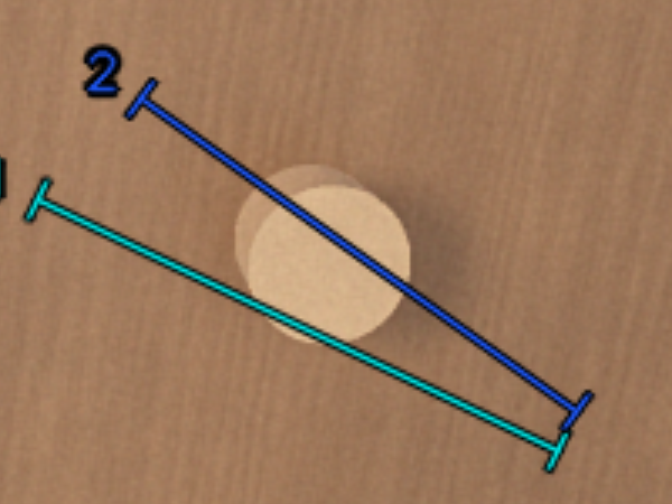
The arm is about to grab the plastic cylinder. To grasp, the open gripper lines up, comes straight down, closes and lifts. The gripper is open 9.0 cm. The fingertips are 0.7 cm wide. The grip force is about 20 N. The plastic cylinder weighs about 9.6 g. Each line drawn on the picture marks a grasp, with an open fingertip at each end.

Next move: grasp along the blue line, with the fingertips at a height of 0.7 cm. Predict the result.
It's held firmly, and lifts cleanly.
